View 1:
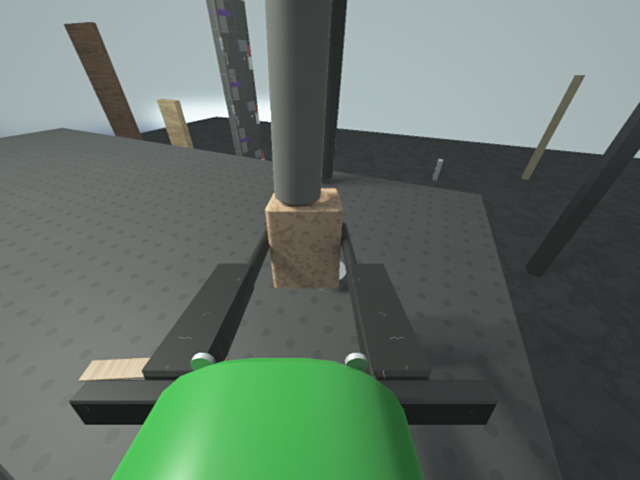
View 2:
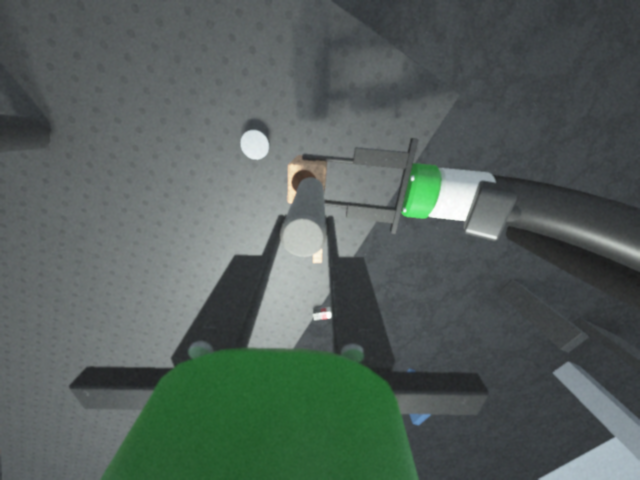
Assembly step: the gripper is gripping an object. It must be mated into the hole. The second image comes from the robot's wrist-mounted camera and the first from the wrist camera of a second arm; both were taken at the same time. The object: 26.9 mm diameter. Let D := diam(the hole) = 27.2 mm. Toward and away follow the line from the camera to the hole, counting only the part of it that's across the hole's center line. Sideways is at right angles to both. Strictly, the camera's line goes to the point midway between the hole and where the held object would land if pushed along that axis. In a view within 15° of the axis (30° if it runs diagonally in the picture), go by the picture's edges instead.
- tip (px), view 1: (297,198)
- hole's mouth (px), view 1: (309,195)
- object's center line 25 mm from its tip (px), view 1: (297,155)
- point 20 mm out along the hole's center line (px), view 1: (308,162)
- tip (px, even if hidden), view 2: (310,190)
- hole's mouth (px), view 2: (304,182)
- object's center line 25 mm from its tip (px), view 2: (309,196)
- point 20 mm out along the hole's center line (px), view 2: (301,188)
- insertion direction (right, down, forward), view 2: [0.07, -0.44, 0.90]
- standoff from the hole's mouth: 1 mm
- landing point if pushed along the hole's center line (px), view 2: (310,189)
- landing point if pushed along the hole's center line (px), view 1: (297,199)
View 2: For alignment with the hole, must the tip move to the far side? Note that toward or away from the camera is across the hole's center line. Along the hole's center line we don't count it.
no
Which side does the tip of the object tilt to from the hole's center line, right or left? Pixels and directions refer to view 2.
left
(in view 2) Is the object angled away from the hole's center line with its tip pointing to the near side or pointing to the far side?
far side
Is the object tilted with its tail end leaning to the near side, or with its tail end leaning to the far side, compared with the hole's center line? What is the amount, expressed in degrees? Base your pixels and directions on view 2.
4° to the near side
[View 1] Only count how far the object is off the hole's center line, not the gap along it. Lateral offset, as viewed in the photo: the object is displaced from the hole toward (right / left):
Left
